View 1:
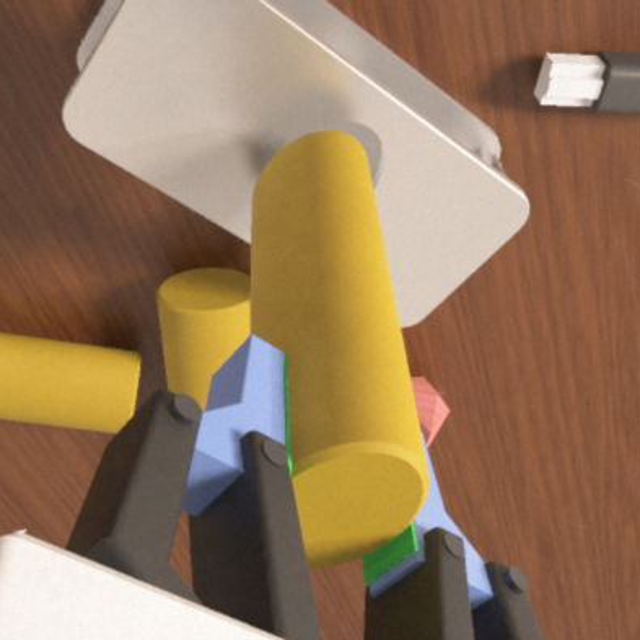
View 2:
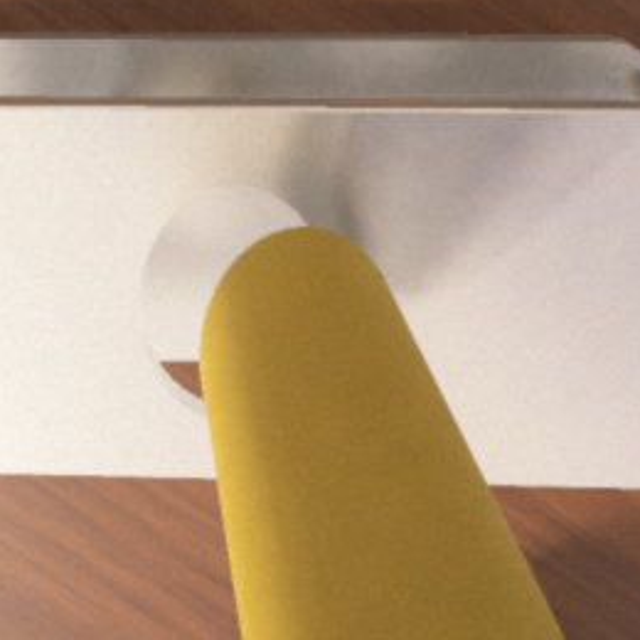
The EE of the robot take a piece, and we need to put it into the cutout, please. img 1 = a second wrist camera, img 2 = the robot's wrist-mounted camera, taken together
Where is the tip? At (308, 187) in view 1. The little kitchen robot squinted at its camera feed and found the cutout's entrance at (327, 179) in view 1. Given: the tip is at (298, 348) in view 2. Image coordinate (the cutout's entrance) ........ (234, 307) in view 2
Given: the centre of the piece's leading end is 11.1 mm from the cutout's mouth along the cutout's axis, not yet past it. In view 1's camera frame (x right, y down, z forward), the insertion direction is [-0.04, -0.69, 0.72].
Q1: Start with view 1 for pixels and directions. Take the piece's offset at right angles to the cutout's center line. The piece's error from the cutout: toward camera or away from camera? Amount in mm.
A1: Toward camera, 5 mm.
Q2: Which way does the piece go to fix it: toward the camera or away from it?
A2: Away from the camera, 5 mm.
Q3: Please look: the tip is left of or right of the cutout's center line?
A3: left
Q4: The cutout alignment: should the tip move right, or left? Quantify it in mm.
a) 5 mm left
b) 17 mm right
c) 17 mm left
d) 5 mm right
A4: d
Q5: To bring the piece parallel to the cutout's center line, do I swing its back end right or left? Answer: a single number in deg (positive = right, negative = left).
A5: 2
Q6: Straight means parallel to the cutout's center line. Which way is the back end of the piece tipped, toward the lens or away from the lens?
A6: Toward the lens
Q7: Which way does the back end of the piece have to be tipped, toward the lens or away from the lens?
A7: Away from the lens
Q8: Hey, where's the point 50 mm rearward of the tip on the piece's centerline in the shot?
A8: (319, 309)
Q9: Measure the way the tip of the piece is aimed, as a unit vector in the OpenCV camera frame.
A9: [0.00, -0.67, 0.74]
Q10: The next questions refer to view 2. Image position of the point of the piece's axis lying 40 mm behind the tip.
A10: (362, 554)
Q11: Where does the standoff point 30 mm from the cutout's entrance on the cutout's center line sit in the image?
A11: (250, 430)
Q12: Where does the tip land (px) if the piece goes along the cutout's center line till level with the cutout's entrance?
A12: (289, 308)
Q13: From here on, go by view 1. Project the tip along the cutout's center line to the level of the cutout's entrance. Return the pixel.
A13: (305, 164)
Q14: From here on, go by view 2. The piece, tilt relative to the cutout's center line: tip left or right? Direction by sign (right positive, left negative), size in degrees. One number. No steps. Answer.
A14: -3
